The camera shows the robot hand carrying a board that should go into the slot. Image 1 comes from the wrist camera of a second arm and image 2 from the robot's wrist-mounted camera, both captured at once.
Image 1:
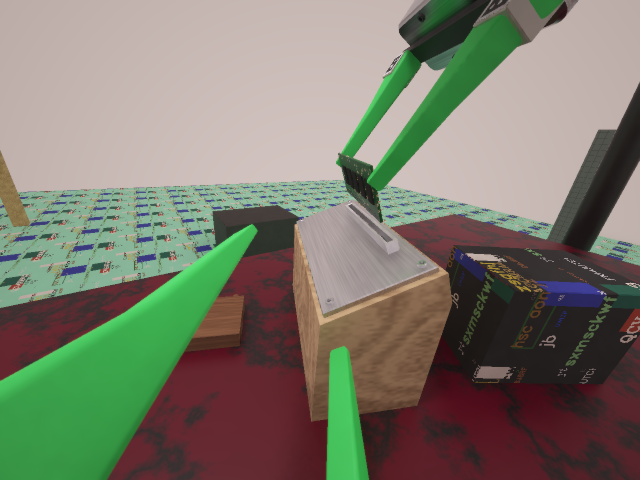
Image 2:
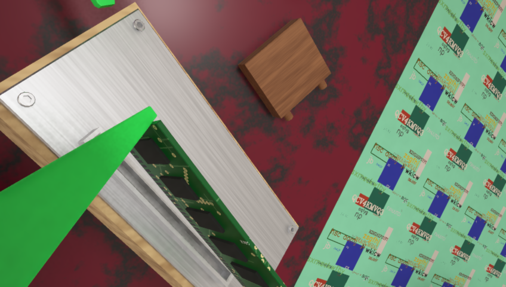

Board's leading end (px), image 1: [361, 203]
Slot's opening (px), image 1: [365, 218]
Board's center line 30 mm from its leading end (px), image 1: [351, 161]
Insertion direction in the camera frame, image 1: [0.32, 0.84, 0.43]
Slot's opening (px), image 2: [171, 216]
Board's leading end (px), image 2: [187, 217]
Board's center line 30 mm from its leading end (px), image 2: [238, 231]
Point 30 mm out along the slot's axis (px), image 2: [216, 224]
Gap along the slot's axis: 12.5 mm
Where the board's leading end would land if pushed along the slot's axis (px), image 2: [171, 214]
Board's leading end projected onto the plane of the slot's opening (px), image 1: [365, 219]
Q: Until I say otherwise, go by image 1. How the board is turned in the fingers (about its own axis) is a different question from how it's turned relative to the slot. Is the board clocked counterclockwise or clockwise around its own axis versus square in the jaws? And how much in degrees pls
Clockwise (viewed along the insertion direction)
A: 0.0 degrees
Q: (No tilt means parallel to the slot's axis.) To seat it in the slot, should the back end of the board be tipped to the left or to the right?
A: left
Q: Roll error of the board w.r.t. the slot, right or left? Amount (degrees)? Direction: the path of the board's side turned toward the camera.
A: Left, 2.7 degrees
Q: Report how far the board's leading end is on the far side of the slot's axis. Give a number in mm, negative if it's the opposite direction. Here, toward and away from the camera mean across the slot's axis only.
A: -0.6
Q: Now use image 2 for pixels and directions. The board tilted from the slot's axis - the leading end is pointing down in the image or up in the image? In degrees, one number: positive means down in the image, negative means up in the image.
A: -2.5
